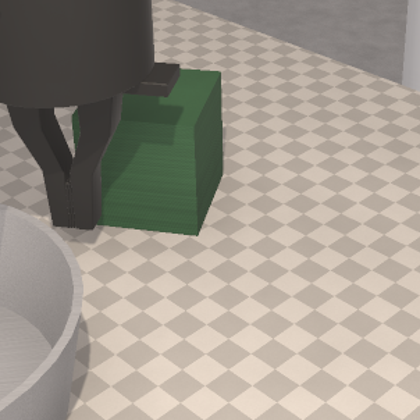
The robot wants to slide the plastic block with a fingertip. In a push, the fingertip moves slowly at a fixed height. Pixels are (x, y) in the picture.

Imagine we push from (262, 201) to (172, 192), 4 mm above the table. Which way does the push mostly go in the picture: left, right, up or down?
left

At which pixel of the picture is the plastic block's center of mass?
(152, 146)

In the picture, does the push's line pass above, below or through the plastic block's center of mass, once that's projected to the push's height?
Through it

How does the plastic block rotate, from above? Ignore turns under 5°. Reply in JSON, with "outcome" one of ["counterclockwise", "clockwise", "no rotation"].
{"outcome": "no rotation"}
